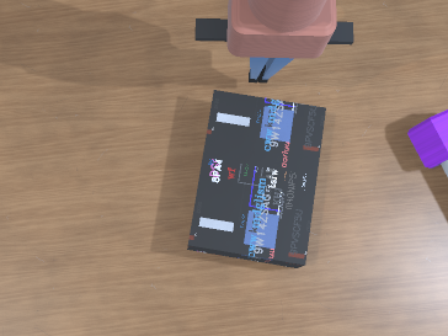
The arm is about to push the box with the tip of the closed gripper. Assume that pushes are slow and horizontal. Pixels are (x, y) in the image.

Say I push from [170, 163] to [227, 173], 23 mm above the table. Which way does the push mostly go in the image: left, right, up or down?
right

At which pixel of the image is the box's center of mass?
[255, 179]

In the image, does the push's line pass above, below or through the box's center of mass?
Through it

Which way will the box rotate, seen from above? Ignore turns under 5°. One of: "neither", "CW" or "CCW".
neither
